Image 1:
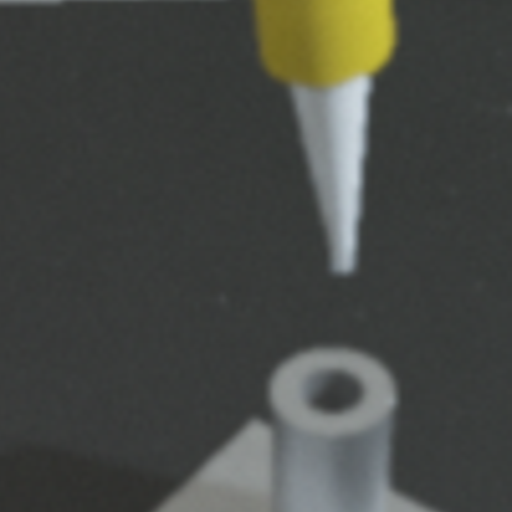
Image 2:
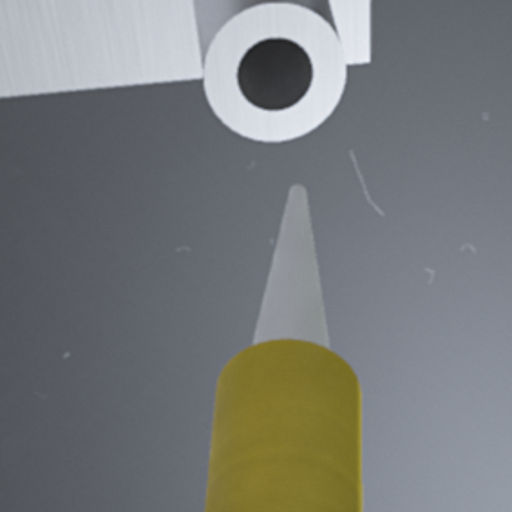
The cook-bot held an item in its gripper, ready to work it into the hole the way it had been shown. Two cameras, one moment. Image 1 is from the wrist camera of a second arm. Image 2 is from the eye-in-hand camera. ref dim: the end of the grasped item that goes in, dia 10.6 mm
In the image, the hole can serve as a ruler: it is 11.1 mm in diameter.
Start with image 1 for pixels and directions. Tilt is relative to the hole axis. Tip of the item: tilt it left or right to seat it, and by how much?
Left by 5°
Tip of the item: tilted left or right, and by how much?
Right by 5°
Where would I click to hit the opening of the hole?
x=332, y=390
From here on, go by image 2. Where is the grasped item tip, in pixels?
x=297, y=191
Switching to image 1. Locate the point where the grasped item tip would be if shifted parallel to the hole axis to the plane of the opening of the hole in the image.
x=337, y=393
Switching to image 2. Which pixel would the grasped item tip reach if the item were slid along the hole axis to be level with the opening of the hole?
x=275, y=82
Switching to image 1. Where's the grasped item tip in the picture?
x=343, y=266
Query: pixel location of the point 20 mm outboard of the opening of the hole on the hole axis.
x=336, y=296
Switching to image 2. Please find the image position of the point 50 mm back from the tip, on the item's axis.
x=285, y=466
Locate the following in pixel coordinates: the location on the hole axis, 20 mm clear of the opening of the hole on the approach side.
x=291, y=156
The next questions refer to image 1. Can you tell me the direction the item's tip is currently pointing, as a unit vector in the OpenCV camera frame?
[0.14, 0.54, 0.83]
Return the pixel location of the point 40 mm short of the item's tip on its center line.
x=325, y=38
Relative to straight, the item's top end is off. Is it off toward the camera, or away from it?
toward
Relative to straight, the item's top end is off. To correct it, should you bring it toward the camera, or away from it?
away
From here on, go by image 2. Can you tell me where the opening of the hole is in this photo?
x=275, y=75
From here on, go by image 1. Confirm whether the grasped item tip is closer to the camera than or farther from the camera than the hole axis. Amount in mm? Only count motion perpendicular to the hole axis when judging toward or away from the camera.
closer, 1 mm
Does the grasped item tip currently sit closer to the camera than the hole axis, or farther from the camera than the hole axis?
closer
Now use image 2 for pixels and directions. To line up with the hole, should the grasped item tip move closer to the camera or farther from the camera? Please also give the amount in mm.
closer, 1 mm
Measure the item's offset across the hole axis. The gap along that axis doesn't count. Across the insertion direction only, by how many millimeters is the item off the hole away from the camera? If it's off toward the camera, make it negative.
+1 mm
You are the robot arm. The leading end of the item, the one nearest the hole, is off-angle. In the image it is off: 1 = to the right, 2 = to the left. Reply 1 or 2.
1
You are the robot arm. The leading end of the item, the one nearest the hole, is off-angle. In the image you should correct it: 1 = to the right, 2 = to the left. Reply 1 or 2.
2
